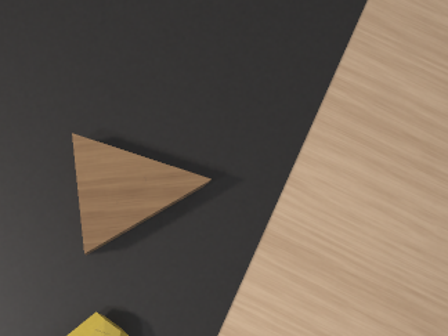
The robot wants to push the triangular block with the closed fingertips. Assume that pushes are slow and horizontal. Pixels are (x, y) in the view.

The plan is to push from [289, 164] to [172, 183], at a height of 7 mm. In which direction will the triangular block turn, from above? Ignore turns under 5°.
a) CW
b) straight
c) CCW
b
